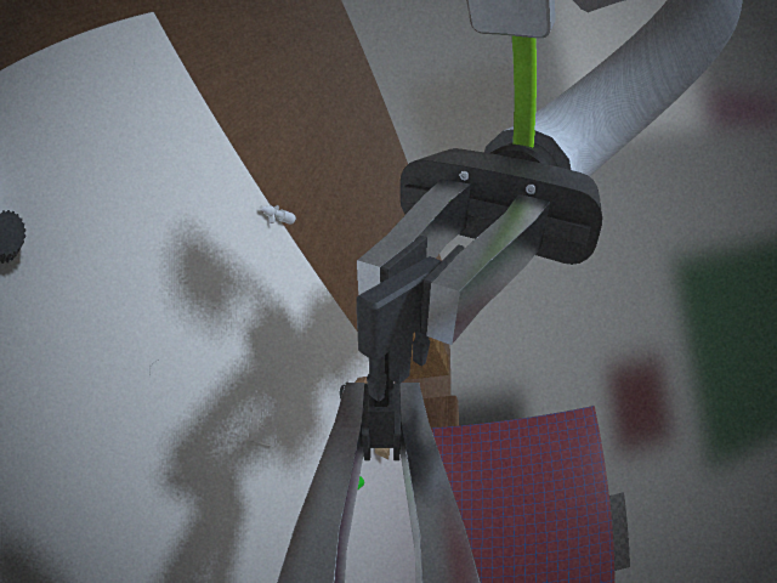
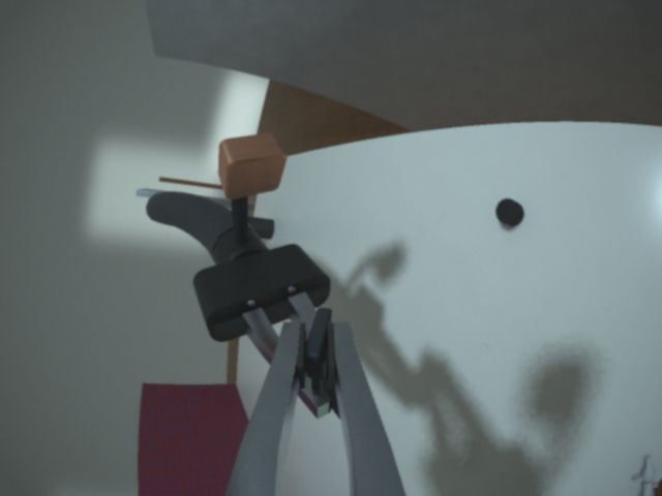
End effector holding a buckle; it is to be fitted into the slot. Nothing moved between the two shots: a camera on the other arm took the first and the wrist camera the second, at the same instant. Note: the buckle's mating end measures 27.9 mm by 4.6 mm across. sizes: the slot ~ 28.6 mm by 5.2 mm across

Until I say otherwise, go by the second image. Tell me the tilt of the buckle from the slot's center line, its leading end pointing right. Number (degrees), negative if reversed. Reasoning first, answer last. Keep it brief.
Leading end at (321, 377)
30 mm back along its center line: (319, 343)
If it were straight, that would be at (320, 343)
The difference has a component of 1.4 px left
At about 2.04 px/mm, that's 1.4 / 2.04 = 0.7 mm
Its back end leans asin(0.7 / 30) = 1° that way, so its leading end points right
Final answer: 1
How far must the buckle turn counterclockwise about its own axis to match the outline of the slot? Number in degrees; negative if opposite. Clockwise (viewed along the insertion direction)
43
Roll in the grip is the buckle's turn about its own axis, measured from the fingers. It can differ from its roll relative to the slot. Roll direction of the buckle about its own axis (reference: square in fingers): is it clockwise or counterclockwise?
Clockwise
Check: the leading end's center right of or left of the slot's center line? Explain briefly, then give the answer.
Leading end at (321, 377), slot at (333, 378)
Gap along the axis ≈ 2.3 mm
Pushed straight in, it lands at (321, 379)
Its miss has a component of 12.4 px left
Scale that way ≈ 1.76 px/mm
Offset = 12.4 / 1.76 = 7.0 mm
Final answer: Left
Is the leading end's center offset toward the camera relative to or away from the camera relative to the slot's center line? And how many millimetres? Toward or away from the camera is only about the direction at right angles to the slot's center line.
Toward, 0.5 mm
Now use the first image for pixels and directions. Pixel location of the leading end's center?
(399, 378)
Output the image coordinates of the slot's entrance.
(381, 375)
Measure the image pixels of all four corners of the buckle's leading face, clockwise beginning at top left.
(368, 394), (416, 356), (426, 362), (378, 402)
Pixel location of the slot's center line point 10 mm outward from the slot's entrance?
(381, 355)
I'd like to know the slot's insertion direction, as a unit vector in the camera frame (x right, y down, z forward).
[0.00, 0.83, 0.55]
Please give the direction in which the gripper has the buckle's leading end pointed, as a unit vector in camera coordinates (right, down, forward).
[-0.02, 0.83, 0.56]
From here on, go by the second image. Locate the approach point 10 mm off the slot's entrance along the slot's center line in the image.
(334, 369)
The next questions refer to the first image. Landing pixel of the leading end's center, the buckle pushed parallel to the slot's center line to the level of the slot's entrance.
(399, 382)
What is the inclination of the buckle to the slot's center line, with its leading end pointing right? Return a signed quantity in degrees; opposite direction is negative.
-1
